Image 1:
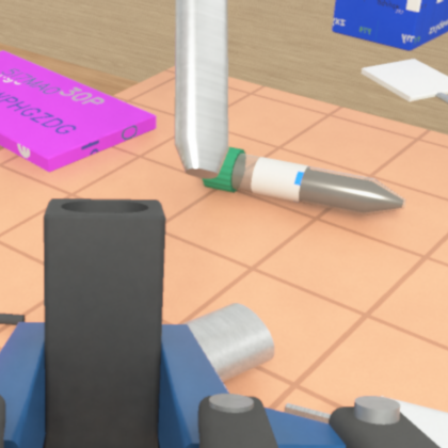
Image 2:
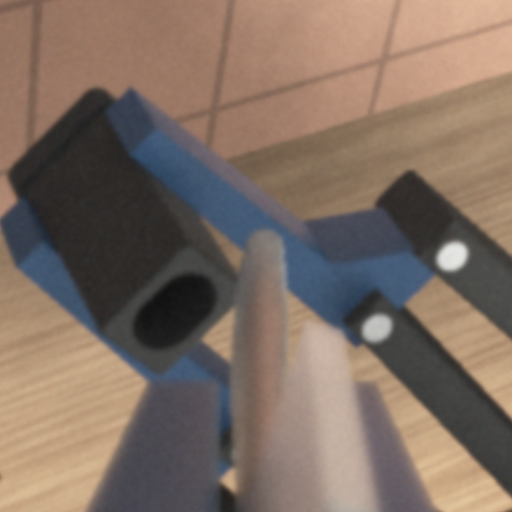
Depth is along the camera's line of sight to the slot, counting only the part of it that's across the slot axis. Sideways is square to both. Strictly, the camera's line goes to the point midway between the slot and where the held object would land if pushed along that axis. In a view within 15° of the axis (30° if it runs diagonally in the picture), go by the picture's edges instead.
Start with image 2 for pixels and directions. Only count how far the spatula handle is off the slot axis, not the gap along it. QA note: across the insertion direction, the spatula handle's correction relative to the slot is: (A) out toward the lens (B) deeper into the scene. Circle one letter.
B
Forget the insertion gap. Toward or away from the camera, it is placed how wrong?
Too much toward the camera
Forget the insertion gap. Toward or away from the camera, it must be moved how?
Away from the camera
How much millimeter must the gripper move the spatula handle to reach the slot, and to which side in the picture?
12.8 mm to the left
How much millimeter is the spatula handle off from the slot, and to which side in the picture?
12.8 mm to the right
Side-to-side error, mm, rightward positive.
12.8 mm
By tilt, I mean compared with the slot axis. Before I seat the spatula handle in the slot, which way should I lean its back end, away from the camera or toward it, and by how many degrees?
Away from the camera, by 30 degrees.
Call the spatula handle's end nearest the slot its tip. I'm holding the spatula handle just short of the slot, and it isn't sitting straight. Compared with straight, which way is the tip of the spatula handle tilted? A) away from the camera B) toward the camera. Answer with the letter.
A
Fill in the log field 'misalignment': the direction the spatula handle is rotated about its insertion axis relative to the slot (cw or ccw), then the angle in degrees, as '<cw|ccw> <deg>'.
ccw 28
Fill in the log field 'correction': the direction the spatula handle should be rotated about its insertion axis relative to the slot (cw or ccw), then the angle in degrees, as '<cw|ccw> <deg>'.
cw 28
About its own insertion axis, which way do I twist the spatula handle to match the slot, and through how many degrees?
Clockwise, through 28 degrees.
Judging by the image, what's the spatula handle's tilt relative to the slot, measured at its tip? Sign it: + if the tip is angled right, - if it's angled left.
7°
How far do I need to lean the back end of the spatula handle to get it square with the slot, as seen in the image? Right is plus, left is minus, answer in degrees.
7°
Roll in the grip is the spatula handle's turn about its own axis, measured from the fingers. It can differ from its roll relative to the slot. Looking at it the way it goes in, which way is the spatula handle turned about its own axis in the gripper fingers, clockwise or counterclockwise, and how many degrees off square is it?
17° clockwise
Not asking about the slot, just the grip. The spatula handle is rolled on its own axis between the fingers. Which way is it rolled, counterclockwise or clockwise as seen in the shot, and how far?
Clockwise, 17°
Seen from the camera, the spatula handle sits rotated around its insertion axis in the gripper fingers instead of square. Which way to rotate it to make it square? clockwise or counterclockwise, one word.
counterclockwise
